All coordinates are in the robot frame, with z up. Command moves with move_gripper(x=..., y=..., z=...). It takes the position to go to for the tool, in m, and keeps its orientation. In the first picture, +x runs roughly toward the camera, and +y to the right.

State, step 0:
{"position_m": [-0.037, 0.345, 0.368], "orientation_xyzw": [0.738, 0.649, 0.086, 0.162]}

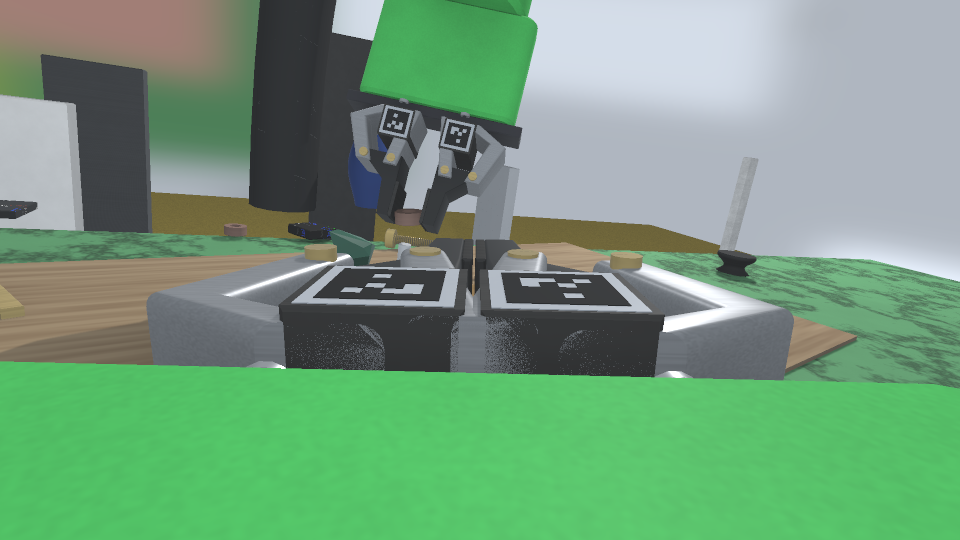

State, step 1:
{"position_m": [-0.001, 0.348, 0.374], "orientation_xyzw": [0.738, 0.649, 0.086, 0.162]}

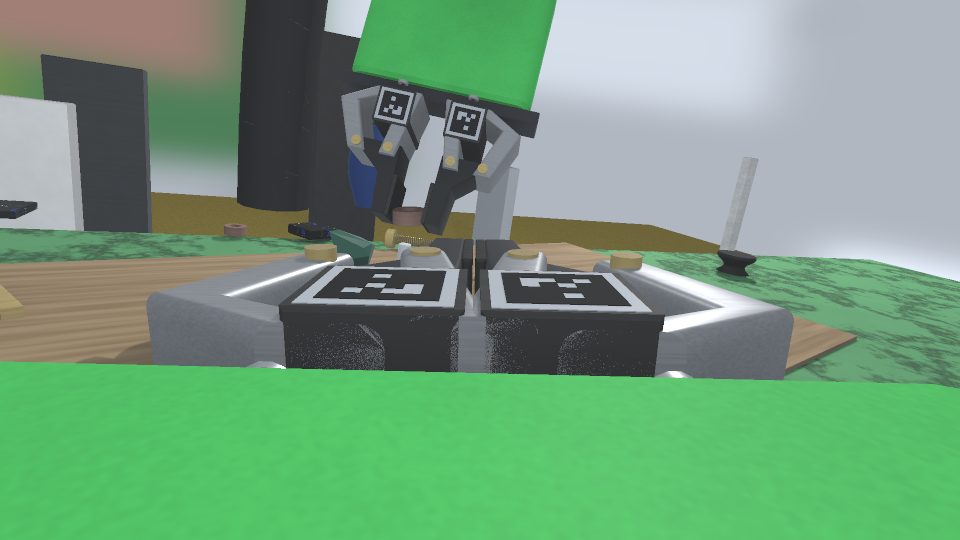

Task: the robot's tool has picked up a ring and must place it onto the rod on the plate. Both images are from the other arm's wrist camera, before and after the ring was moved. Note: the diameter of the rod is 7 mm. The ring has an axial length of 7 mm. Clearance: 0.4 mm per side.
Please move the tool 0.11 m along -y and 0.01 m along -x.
move_gripper(x=-0.011, y=0.238, z=0.374)

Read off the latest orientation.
[0.738, 0.649, 0.086, 0.162]

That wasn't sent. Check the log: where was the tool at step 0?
[-0.037, 0.345, 0.368]
